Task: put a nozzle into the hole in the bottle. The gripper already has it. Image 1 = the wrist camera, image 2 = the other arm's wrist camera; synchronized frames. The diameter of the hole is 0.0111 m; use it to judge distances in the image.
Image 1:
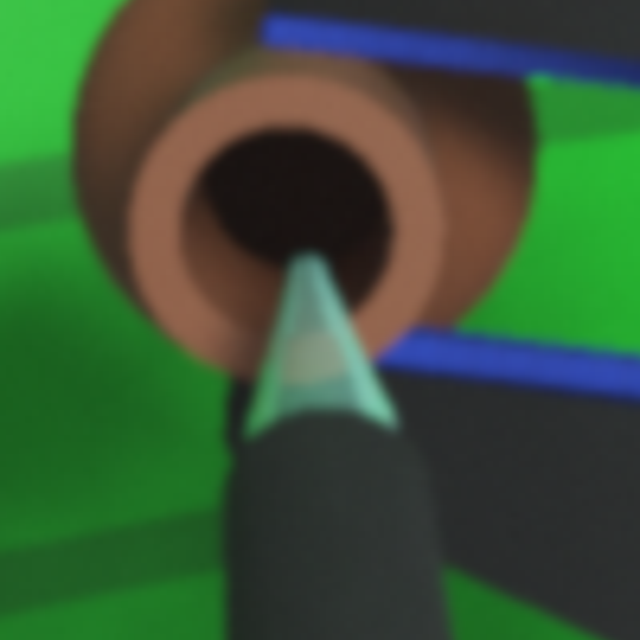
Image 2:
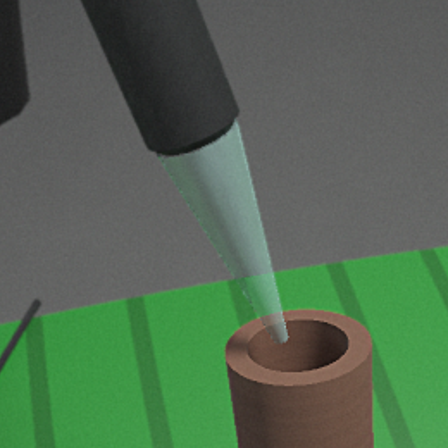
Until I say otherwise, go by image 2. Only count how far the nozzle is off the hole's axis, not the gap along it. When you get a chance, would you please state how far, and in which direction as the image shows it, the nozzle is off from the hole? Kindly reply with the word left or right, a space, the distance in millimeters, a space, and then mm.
left 1.7 mm
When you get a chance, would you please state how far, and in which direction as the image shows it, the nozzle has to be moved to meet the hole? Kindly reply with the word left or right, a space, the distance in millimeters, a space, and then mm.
right 1.7 mm
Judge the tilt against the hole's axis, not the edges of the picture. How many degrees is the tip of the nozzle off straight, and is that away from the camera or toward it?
5°, away from the camera
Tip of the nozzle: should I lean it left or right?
Left.
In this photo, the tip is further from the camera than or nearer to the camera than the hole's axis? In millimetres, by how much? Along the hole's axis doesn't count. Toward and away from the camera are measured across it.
Nearer, 1.2 mm
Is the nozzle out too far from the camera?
No
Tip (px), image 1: (306, 271)
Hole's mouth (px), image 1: (286, 231)
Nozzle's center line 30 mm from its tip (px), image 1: (330, 554)
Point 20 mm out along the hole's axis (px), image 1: (274, 291)
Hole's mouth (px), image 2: (297, 344)
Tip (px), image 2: (281, 339)
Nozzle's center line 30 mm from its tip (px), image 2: (172, 79)
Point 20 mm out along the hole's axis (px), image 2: (283, 168)
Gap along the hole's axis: 1.6 mm
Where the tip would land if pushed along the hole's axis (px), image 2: (282, 351)
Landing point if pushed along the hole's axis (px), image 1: (307, 266)
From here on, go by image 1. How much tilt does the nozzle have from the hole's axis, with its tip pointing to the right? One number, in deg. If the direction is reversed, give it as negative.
-3
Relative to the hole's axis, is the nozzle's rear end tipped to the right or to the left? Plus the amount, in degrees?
Right, 3°
